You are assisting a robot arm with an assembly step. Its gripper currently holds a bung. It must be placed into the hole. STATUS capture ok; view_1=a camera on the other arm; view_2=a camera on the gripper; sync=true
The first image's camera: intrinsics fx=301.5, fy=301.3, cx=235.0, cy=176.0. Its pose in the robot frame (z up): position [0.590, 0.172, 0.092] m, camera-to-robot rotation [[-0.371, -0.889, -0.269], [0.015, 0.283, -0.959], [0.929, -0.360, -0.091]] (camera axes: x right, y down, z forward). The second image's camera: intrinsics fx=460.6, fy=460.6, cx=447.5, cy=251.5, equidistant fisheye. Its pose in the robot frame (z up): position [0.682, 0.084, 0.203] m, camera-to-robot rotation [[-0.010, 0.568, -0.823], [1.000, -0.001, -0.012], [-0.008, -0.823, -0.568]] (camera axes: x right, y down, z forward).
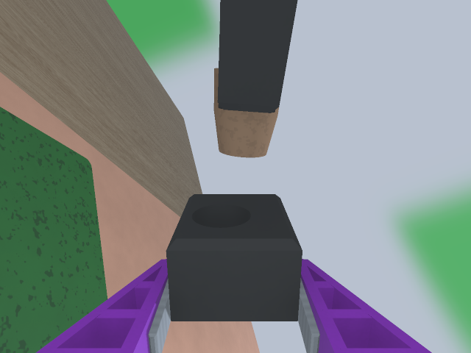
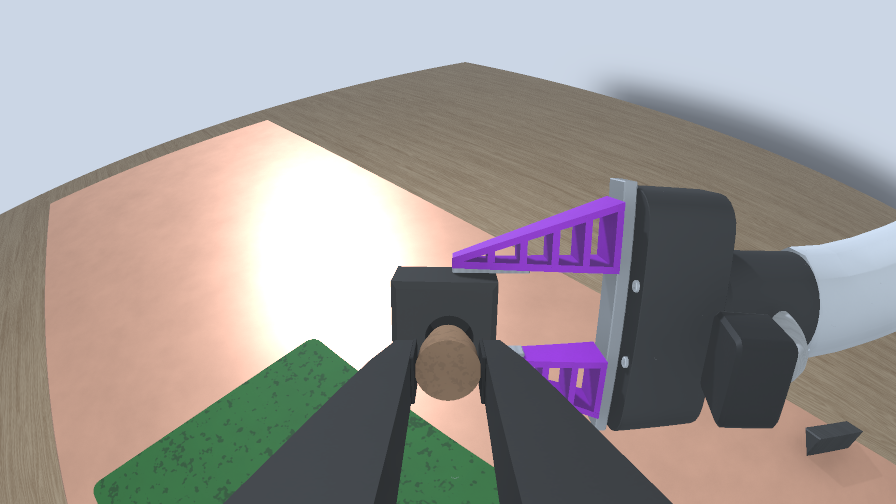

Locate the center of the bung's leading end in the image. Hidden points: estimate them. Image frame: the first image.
(242, 151)

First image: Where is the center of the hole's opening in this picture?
(221, 214)

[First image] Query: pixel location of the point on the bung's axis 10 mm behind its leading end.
(245, 118)

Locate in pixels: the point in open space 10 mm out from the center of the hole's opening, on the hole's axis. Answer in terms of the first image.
(221, 185)

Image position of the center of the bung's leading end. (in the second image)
(448, 344)

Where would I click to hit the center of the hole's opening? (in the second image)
(449, 338)

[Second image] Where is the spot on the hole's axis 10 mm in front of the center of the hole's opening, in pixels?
(448, 349)

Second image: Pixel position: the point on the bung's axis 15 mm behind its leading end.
(448, 361)

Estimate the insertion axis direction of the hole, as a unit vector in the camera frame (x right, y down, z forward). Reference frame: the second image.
[0.03, -0.22, 0.97]

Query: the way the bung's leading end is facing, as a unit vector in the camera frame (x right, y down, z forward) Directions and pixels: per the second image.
[0.00, -0.15, 0.99]

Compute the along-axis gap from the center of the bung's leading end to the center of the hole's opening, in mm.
20.7

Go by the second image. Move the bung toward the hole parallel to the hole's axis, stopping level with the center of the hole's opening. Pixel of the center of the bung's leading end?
(449, 322)

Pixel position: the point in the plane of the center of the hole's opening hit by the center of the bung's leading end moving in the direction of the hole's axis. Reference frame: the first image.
(242, 214)

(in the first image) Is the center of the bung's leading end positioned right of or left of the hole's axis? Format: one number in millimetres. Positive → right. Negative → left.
+6.7

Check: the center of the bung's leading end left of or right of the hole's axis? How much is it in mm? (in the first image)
6.7 mm right

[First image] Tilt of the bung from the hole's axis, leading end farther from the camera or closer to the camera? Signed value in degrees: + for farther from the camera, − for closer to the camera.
+1

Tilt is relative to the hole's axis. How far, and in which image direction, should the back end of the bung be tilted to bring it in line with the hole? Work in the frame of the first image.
4° to the left

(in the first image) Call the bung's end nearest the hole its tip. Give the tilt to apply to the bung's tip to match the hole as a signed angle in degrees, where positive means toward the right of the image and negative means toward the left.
+4°
